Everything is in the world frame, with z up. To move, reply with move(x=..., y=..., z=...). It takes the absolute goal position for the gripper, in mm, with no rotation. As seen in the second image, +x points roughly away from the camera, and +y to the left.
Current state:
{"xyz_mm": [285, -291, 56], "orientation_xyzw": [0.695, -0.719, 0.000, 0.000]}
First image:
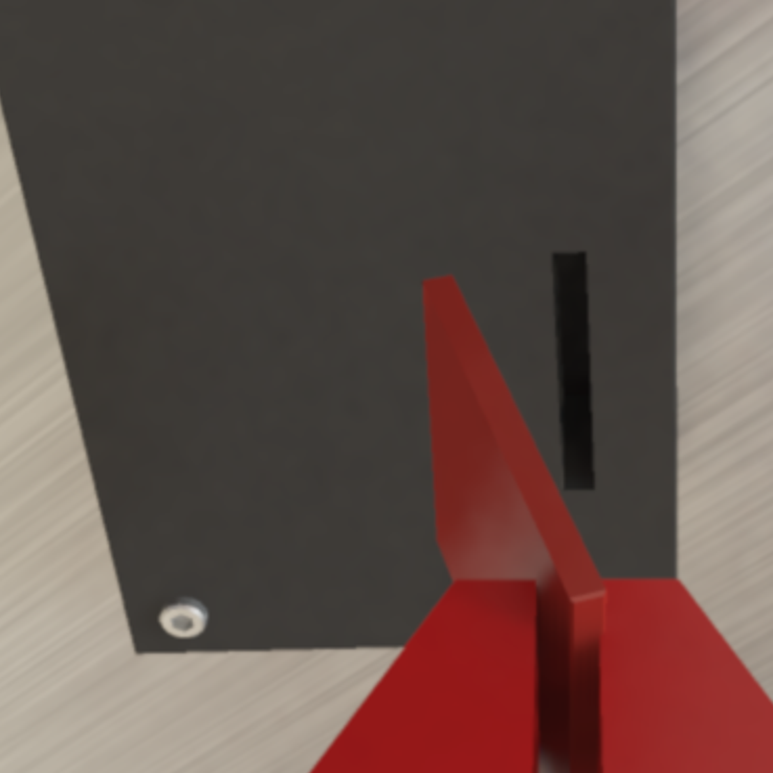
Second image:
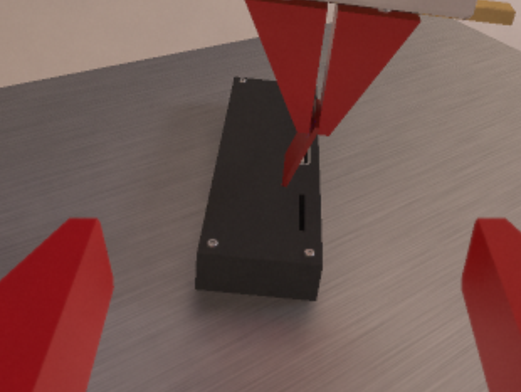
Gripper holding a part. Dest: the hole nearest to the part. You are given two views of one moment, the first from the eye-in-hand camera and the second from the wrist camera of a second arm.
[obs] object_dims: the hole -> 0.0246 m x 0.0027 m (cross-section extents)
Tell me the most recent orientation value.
[0.695, -0.719, 0.000, 0.000]
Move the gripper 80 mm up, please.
move(x=285, y=-291, z=136)
